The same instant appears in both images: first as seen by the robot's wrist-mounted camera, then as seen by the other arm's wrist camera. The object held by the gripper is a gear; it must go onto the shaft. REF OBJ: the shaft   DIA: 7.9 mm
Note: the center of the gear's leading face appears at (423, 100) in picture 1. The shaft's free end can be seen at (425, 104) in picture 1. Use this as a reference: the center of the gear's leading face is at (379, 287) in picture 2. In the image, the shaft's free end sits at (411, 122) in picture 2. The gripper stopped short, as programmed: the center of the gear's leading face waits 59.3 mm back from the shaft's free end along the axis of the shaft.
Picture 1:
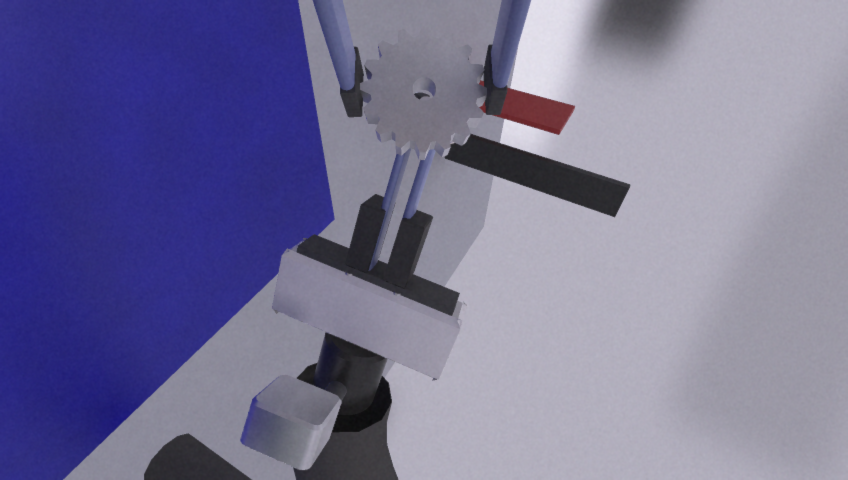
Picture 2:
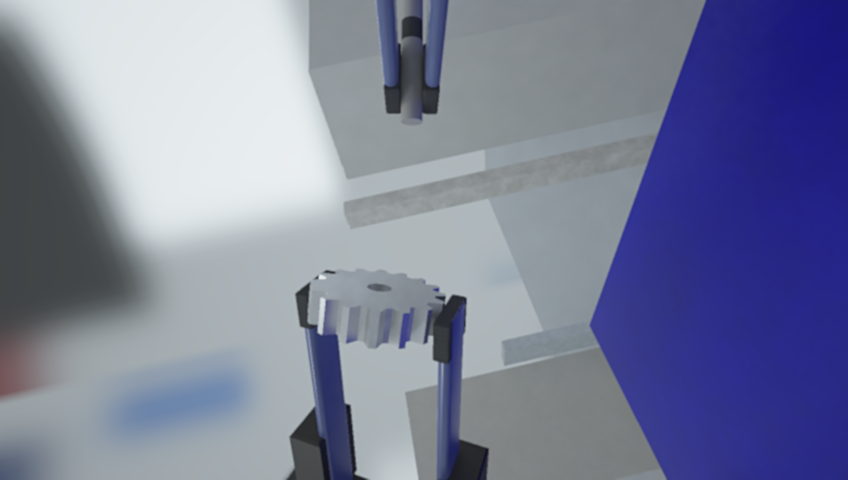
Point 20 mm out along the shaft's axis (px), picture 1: (419, 96)
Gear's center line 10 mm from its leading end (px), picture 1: (424, 90)
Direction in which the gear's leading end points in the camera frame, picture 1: [-0.04, 0.04, 1.00]
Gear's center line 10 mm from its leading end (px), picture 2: (376, 315)
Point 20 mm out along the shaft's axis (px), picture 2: (411, 176)
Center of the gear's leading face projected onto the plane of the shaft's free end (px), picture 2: (380, 115)
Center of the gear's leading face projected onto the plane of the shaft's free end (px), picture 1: (440, 122)

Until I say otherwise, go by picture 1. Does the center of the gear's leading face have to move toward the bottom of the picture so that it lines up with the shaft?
No

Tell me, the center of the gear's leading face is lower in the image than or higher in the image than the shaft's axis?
Lower

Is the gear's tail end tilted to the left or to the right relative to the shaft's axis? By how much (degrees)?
Right, 11 degrees

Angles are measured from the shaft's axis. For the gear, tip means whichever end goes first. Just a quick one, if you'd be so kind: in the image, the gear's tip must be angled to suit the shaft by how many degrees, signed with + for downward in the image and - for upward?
-10°

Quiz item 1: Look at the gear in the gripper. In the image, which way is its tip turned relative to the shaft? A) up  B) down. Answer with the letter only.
B
